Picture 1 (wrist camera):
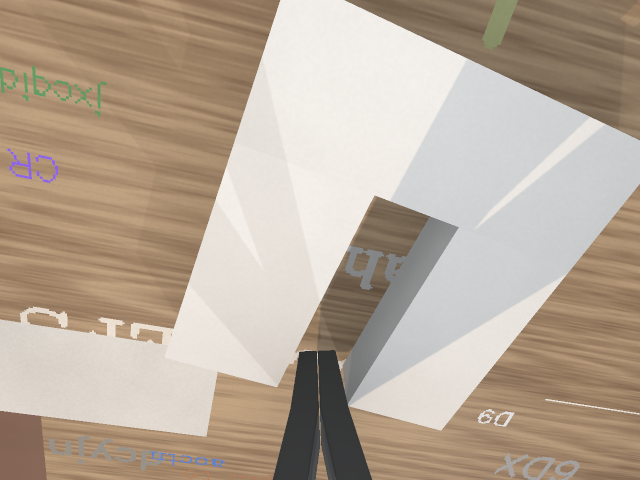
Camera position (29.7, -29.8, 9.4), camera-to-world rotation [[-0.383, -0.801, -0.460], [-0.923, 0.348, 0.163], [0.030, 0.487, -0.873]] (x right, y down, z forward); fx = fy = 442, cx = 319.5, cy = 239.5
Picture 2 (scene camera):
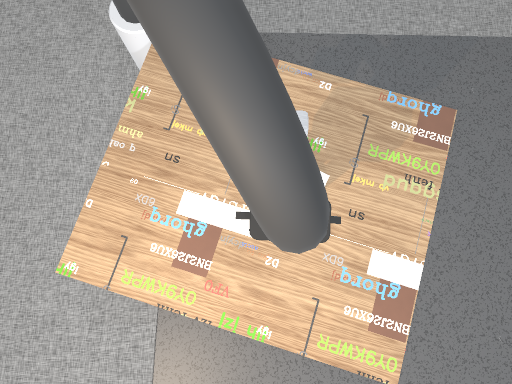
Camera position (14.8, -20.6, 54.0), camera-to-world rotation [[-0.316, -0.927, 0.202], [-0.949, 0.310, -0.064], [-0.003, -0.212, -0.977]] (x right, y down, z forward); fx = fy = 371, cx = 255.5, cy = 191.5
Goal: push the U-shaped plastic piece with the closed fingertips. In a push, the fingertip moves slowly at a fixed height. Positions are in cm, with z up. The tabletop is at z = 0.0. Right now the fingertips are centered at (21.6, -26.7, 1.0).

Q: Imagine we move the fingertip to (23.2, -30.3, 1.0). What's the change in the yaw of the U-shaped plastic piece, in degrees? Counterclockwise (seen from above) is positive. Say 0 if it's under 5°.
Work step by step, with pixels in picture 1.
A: The push goes from (318, 372) to (435, 278).
In picture 1, it goes mostly right.
The center of mass is at (387, 239). Projected to the push's height, it's at (388, 245).
The push's line passes below the center of mass.
Pushing right, below the center of mass, turns it counterclockwise.
Answer: 16
